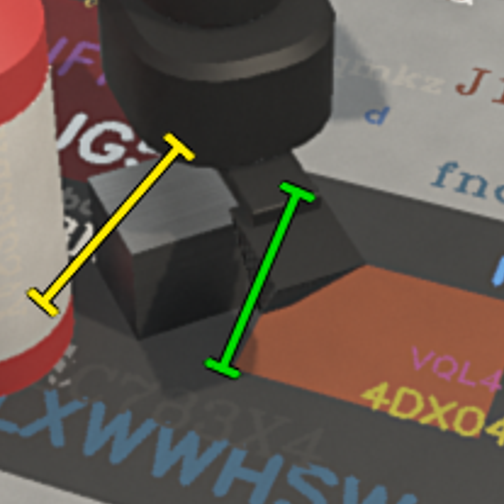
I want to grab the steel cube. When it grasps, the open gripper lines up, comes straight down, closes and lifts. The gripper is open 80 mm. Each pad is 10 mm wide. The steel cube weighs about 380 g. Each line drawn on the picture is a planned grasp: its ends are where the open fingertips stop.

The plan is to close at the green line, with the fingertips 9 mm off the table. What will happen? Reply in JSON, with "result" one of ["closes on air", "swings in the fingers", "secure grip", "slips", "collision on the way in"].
{"result": "slips"}
